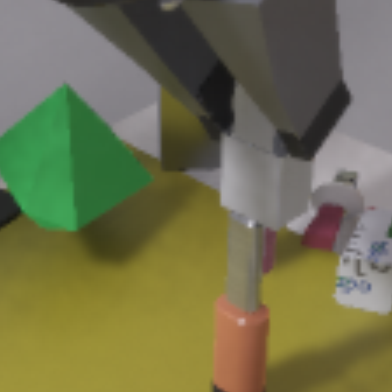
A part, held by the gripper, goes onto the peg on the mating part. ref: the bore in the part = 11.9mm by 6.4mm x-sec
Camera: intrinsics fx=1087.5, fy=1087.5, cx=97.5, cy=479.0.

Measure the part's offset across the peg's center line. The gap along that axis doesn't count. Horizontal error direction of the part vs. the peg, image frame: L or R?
R
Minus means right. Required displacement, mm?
4.3 mm
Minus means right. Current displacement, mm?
-4.3 mm
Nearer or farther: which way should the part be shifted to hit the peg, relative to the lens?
Farther
